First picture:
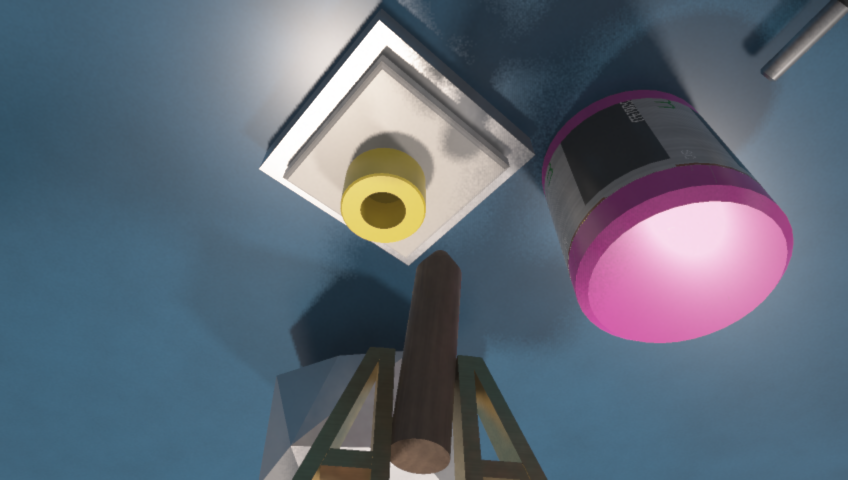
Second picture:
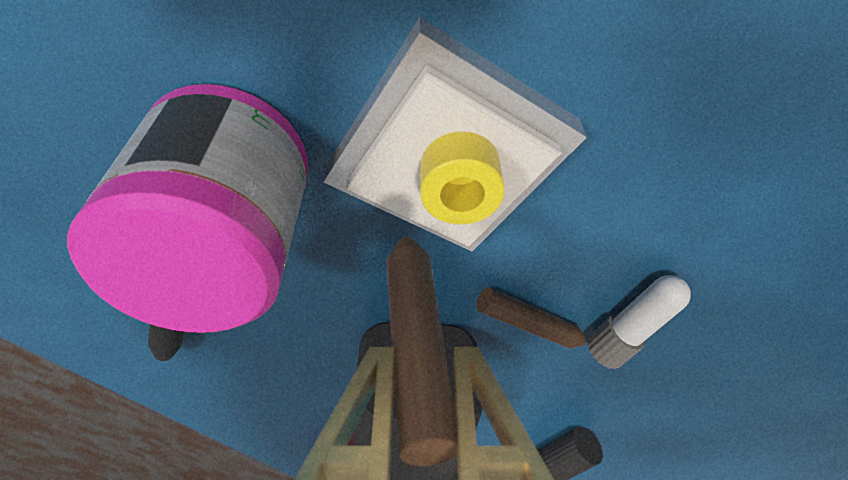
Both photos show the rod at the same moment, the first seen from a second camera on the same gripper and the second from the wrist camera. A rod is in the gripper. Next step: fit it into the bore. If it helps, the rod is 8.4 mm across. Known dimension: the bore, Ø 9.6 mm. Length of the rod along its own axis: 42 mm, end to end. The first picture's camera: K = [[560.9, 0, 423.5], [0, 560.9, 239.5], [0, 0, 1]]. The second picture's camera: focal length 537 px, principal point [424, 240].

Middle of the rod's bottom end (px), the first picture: [440, 256]
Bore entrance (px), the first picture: [383, 210]
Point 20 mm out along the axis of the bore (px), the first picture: [377, 275]
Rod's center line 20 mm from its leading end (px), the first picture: [432, 334]
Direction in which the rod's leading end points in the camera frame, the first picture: [0.09, -0.61, 0.79]
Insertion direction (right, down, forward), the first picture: [-0.01, -0.63, 0.78]
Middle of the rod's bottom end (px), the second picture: [406, 243]
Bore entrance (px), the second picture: [462, 195]
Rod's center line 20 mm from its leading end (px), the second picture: [415, 326]
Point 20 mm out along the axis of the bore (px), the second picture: [467, 263]
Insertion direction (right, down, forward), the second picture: [0.00, -0.70, 0.72]
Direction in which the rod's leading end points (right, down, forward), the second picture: [-0.10, -0.70, 0.71]
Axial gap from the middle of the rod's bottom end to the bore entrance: 13.8 mm
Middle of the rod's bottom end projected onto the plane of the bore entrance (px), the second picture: [407, 198]
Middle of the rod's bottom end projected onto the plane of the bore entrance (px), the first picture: [438, 214]
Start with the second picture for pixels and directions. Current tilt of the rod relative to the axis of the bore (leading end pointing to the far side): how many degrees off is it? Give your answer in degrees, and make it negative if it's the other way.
0
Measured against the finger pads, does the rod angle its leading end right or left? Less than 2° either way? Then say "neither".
Left
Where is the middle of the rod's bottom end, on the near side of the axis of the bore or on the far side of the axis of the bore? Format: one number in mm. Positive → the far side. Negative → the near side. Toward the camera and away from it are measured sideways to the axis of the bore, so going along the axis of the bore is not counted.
+0.5
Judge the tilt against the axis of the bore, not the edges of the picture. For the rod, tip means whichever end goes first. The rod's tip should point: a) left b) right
b
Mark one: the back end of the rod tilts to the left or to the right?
right
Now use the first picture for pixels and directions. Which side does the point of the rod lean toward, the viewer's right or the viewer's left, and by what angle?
The viewer's right, 6°
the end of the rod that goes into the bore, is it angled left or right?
right
